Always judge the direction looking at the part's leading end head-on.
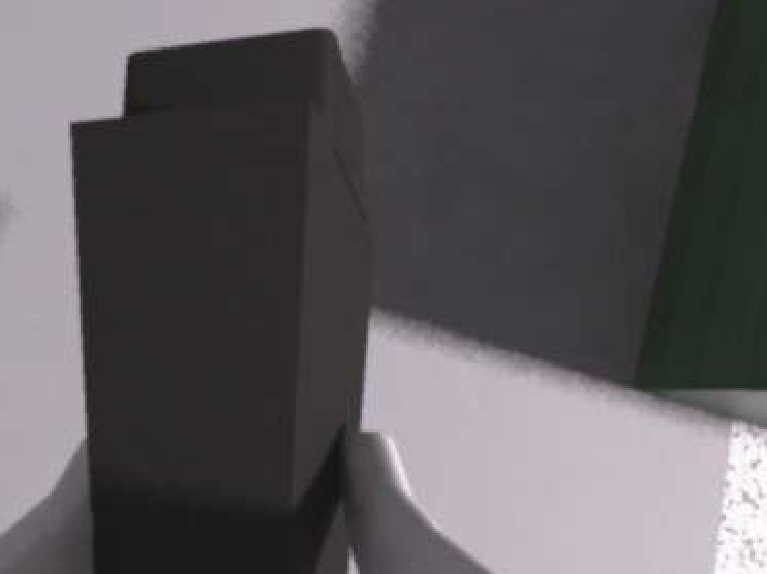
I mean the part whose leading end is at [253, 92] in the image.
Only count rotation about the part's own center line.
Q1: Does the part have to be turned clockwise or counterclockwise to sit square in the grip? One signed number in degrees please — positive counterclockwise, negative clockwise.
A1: +14
